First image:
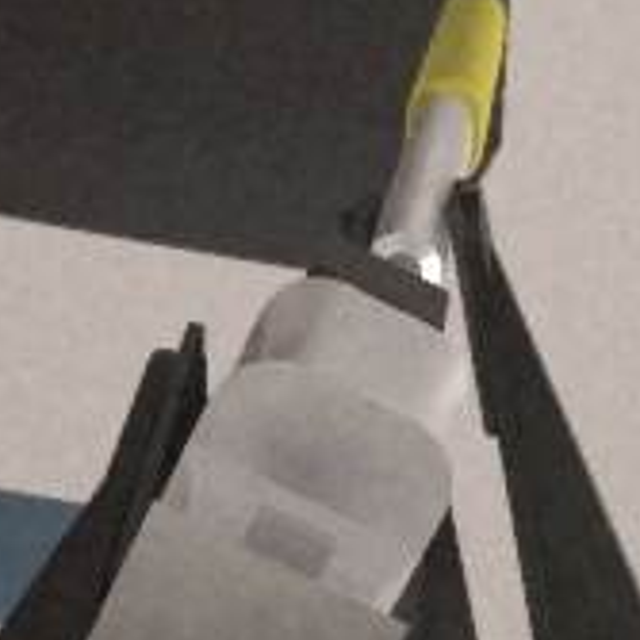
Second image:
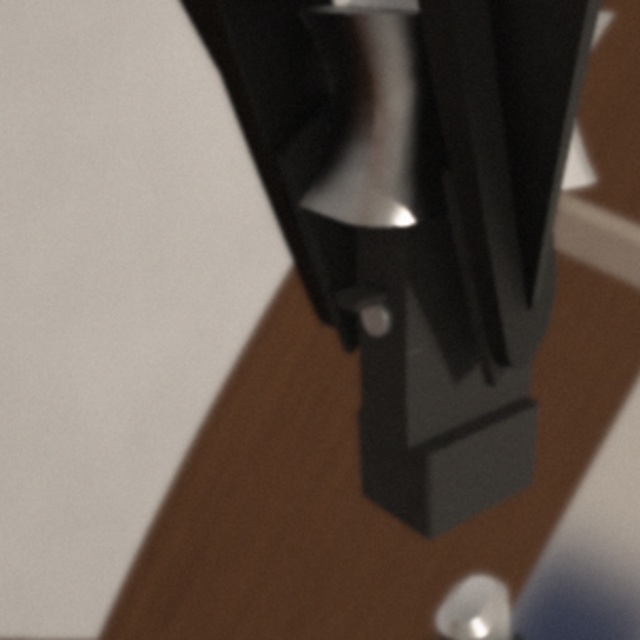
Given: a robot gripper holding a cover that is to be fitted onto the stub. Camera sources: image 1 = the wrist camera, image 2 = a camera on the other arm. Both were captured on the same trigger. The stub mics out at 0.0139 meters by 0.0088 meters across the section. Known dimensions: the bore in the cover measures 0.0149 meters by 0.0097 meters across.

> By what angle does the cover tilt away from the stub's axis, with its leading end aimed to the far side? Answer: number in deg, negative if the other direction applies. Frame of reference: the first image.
7
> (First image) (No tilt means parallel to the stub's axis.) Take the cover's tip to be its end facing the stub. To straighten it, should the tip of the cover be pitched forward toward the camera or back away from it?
The tip should be pitched forward toward the camera.
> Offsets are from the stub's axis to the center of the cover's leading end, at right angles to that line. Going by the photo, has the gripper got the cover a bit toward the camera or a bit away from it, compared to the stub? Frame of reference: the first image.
A bit toward the camera, 1.0 mm.
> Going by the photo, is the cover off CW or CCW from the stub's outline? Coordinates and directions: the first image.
It's off 21° CW.
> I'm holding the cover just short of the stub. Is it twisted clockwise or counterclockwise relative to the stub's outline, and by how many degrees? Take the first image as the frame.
Clockwise, 21 degrees.
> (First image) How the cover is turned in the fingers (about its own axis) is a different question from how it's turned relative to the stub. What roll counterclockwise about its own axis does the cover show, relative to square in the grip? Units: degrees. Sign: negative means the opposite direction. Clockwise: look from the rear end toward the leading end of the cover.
-21
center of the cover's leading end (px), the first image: [351, 340]
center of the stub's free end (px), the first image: [399, 292]
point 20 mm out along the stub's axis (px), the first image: [380, 364]
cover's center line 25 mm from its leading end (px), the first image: [320, 421]
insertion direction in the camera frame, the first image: [0.04, -0.24, 0.97]
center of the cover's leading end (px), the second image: [448, 489]
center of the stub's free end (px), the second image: [471, 598]
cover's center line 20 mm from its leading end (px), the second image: [449, 358]
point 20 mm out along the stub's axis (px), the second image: [464, 495]
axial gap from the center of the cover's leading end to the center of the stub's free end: 0.0186 m
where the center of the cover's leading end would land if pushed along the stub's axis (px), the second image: [455, 584]
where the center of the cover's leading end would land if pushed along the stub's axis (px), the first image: [372, 276]
